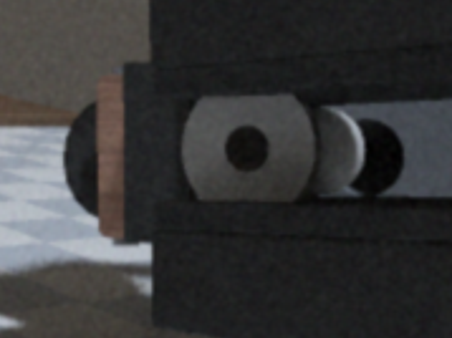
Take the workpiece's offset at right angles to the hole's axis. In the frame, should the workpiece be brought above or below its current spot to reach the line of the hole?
Below
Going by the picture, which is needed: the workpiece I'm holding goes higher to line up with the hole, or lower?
lower
